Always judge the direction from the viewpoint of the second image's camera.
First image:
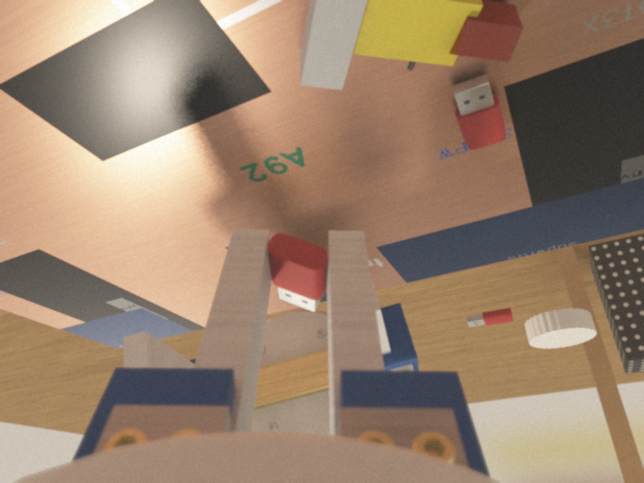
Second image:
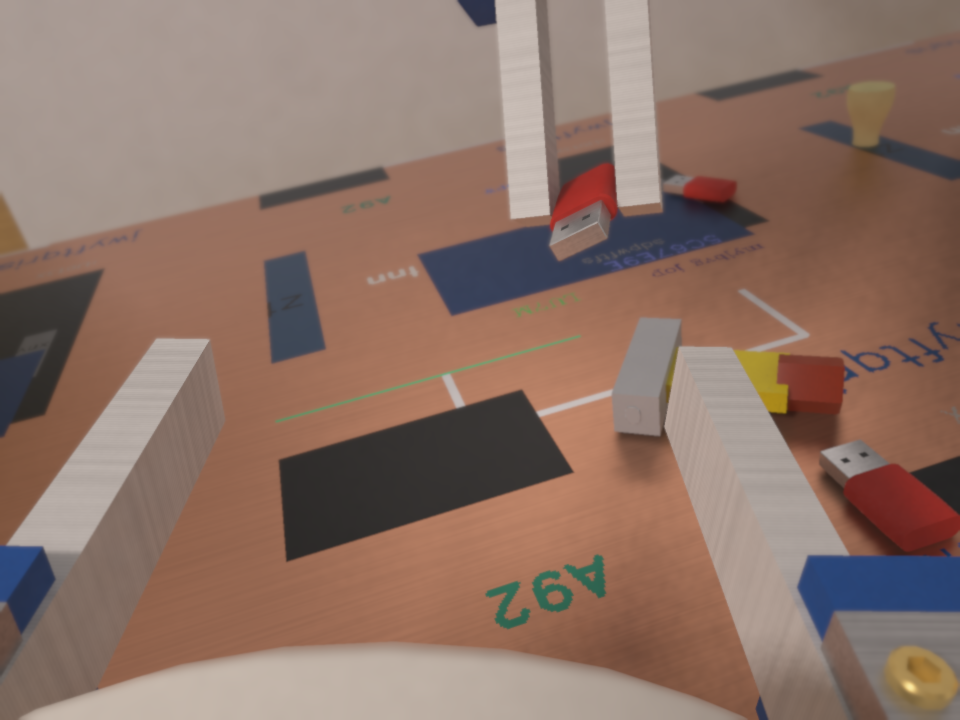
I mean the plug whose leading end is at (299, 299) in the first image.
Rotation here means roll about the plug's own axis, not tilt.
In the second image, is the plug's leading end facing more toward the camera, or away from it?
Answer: toward
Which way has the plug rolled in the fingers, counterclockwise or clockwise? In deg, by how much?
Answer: counterclockwise, 21.2°
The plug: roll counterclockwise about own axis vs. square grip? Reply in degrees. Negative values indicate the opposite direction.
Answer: 21.2
